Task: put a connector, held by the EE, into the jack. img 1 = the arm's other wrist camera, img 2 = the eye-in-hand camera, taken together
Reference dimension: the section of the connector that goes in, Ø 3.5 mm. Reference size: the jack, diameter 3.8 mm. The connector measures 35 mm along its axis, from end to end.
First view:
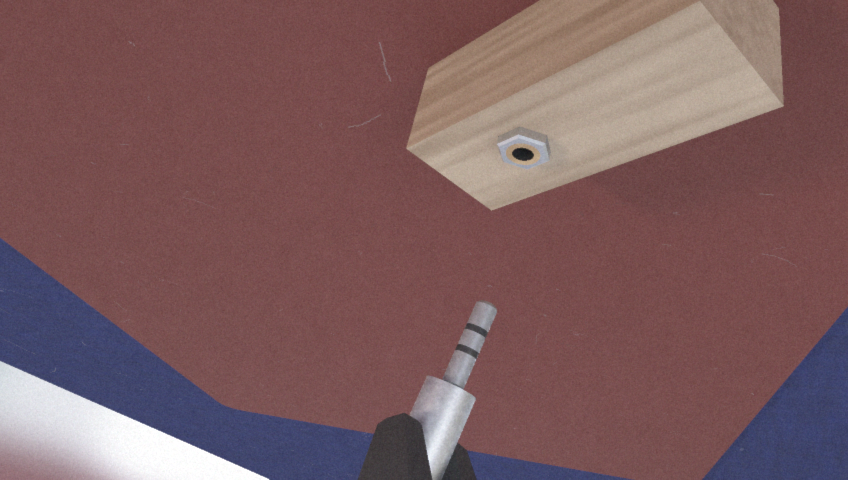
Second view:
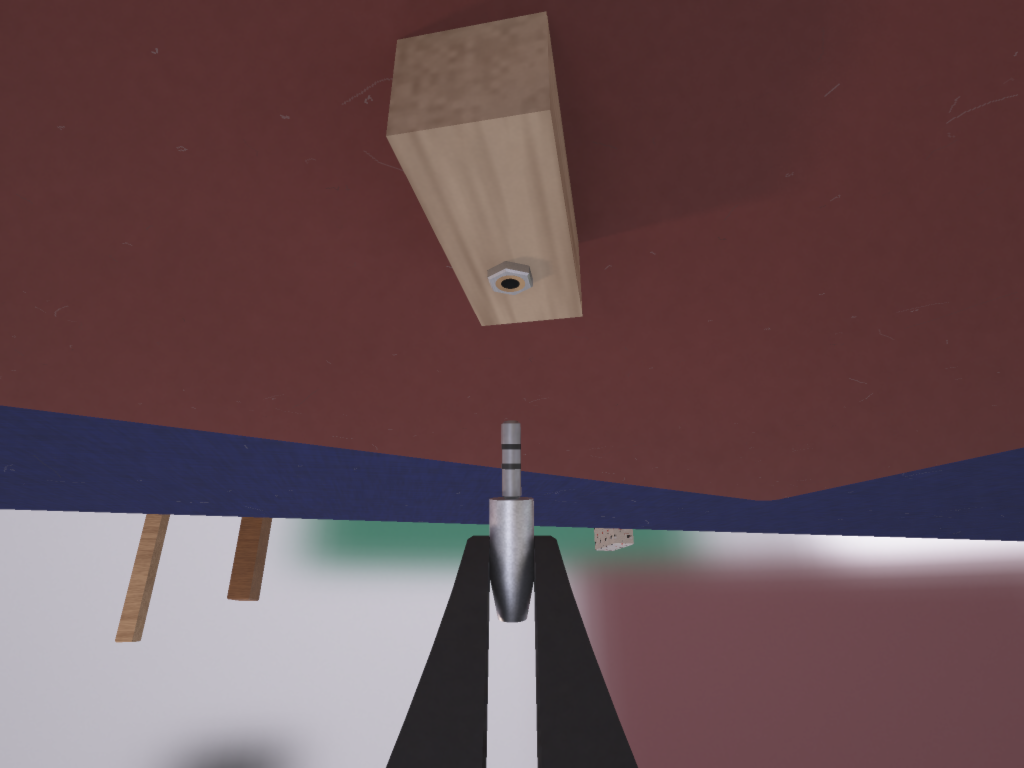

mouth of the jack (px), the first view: (522, 154)
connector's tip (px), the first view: (488, 303)
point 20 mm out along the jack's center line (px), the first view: (505, 254)
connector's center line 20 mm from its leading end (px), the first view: (434, 425)
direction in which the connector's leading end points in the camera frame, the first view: [0.42, -0.86, 0.28]
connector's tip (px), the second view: (511, 420)
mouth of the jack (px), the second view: (510, 283)
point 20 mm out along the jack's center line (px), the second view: (510, 375)
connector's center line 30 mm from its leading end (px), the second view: (512, 590)
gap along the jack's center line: 28.4 mm
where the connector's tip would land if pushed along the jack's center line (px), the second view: (511, 288)
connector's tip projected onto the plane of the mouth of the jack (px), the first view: (514, 156)

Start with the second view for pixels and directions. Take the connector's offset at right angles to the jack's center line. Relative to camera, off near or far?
Far

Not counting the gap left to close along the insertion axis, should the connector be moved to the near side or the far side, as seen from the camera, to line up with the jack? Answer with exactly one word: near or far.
near

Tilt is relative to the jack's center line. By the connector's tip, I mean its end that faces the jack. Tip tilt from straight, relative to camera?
16° toward the camera.

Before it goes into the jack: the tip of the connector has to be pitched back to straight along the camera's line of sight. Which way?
Away from the lens

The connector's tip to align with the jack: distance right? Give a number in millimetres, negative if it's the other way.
-0.2

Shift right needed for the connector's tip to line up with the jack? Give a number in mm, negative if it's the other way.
-0.2

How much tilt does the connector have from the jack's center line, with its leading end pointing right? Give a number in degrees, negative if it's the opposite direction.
0

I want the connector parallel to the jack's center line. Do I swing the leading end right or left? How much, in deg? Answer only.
0°

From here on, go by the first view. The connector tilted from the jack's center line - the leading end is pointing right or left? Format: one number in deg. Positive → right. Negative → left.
13

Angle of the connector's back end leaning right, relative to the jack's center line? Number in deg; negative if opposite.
-13

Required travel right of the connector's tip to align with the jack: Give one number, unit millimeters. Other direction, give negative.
1.3

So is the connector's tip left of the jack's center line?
yes
